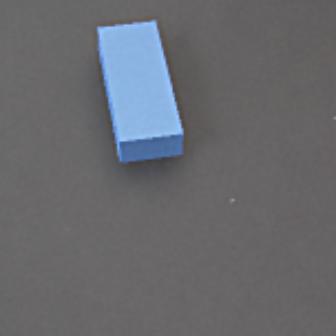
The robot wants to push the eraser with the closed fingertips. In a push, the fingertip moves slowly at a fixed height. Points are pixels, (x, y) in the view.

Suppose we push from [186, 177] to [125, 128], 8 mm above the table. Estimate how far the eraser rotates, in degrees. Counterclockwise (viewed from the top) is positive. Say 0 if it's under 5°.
-13
